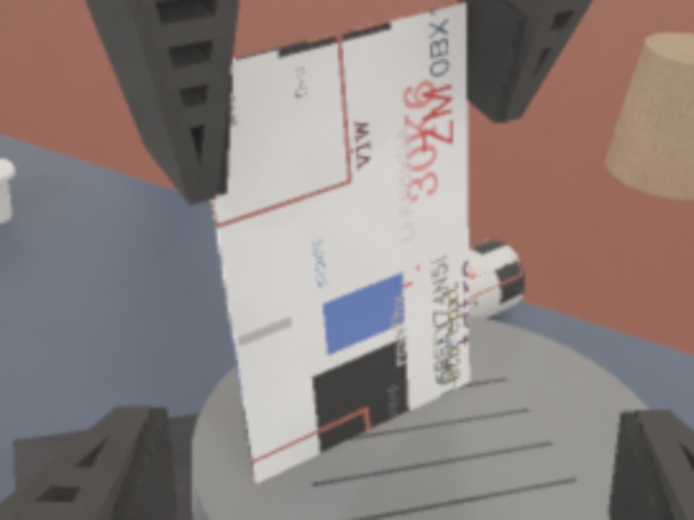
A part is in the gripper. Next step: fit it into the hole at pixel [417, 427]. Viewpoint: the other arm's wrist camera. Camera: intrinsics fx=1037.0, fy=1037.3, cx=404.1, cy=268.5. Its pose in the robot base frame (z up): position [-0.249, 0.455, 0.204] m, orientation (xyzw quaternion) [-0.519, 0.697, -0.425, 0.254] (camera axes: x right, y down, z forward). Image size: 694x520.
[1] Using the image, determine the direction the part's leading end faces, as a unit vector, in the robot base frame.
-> [-0.05, -0.12, -0.99]
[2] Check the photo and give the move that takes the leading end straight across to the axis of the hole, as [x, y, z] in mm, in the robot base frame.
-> [2.8, -12.6, 0.0]
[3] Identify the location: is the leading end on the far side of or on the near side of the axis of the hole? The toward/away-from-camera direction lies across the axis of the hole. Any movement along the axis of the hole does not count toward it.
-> Near side
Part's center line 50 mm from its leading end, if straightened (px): (386, 221)
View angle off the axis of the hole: 51 degrees
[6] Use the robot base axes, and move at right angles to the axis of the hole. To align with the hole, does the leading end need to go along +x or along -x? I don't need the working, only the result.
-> +x
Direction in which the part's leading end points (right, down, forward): [0.04, 0.86, 0.51]
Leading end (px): (367, 429)
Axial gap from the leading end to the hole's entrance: 4.2 mm
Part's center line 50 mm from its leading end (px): (352, 220)
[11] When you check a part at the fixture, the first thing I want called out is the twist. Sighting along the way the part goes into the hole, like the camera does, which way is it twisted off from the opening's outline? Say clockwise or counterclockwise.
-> counterclockwise
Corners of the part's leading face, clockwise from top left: (260, 479), (462, 383), (464, 385), (262, 481)
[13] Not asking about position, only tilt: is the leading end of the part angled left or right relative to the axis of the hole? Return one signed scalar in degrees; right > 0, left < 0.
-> 7
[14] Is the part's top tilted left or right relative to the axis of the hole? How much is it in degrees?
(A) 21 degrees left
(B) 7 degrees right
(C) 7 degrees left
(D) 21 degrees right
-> C
